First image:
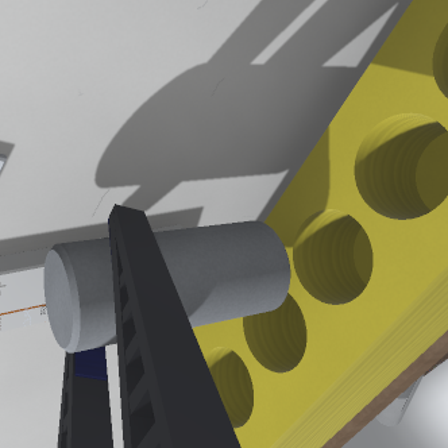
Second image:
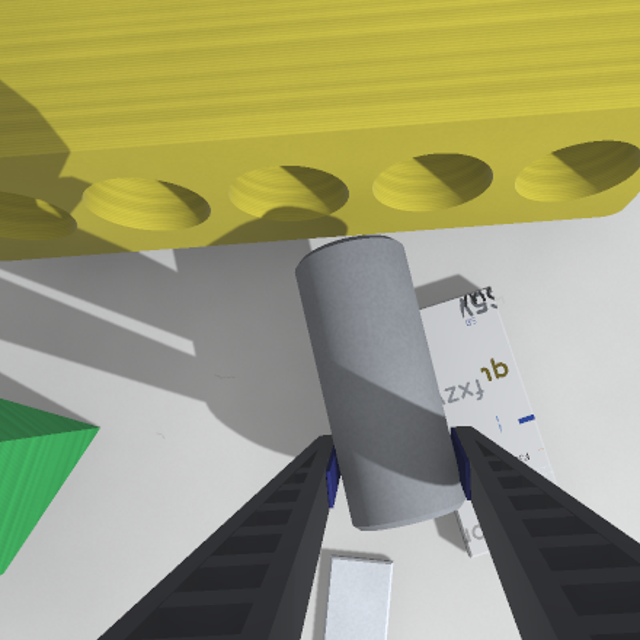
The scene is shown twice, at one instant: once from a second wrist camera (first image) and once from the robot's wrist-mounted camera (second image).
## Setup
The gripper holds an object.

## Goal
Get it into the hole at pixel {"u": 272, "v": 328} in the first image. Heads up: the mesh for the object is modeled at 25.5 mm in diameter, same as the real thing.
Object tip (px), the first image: (262, 264)
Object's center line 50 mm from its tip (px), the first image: (97, 291)
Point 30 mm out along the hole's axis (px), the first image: (194, 337)
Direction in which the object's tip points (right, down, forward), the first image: [0.91, -0.07, 0.41]
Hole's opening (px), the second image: (432, 185)
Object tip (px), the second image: (348, 257)
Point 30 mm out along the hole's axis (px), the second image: (442, 323)
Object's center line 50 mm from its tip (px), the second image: (399, 472)
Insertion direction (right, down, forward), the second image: [-0.06, -0.99, 0.08]
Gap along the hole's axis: 11.4 mm
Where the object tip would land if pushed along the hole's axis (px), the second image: (345, 208)
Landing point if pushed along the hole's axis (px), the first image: (290, 264)

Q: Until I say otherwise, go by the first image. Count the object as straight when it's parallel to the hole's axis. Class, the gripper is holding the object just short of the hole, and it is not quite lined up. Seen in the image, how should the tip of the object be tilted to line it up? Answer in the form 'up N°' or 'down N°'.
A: down 6°

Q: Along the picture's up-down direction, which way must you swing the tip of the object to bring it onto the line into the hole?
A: Downward

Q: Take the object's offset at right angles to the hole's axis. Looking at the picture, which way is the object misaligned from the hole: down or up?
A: Up

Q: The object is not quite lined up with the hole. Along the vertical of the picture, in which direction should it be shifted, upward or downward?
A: Downward

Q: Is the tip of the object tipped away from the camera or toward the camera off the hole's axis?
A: Toward

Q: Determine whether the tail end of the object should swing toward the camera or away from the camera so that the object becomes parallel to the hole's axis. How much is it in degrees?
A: Toward, 8 degrees

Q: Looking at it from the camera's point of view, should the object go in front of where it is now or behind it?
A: behind

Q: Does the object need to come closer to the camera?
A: No.

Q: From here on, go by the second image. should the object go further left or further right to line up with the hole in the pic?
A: further right

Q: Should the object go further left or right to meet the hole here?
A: right
